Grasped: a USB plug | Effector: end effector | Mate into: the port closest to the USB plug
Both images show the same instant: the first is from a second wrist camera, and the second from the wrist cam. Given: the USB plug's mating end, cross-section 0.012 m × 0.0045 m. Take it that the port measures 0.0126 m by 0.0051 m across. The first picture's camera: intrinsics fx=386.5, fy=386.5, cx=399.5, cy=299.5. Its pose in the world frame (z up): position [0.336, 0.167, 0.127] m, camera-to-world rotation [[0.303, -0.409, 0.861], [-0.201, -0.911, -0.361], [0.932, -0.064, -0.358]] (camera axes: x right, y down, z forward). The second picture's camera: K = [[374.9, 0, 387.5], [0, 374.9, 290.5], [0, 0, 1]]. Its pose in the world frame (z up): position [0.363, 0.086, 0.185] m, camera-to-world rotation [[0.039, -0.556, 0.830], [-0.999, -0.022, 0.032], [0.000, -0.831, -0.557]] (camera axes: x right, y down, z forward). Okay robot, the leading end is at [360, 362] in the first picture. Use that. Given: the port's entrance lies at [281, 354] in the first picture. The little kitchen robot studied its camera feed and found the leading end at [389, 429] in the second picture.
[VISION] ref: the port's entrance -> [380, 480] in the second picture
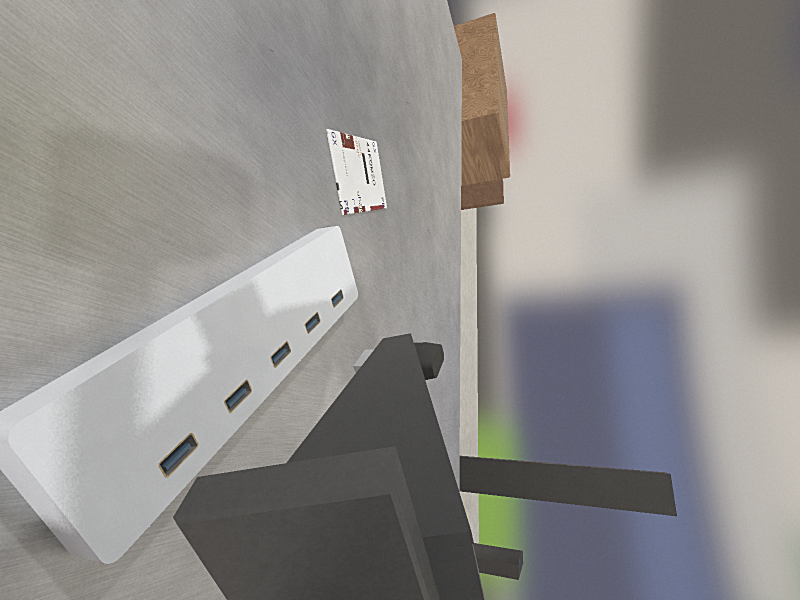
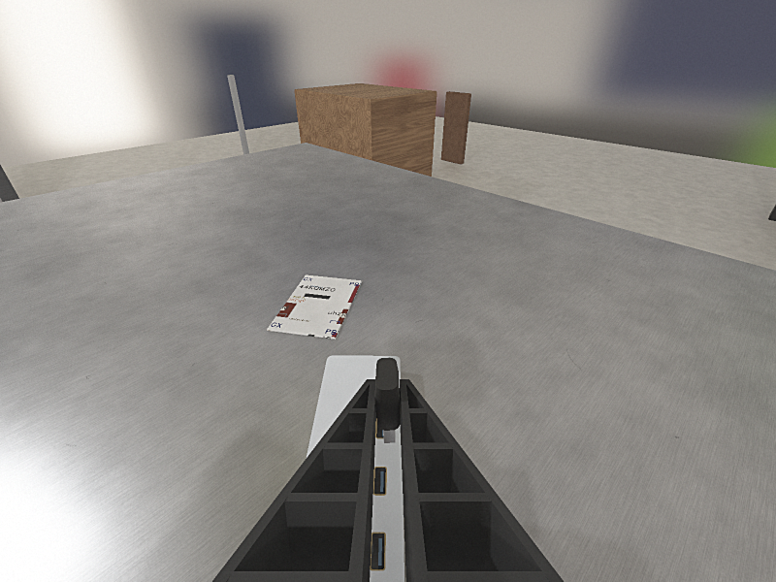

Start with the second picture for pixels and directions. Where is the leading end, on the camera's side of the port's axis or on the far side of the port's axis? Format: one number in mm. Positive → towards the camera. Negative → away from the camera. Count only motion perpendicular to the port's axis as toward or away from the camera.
+1
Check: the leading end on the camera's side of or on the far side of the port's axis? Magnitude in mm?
1 mm to the camera's side
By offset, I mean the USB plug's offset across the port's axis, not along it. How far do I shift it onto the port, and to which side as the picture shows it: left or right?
4 mm to the left
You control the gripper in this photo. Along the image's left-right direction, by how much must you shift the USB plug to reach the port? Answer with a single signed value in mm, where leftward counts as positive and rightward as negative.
+4 mm
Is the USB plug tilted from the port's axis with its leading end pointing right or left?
right
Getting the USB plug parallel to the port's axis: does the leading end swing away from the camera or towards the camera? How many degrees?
1.7 degrees towards
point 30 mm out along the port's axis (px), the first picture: [340, 353]
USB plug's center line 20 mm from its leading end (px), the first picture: [405, 361]
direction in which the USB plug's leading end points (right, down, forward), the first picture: [-0.91, 0.08, 0.40]
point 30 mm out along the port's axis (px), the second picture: [379, 441]
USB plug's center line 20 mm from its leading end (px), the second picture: [387, 398]
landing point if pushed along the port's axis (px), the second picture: [389, 481]
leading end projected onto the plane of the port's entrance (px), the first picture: [283, 362]
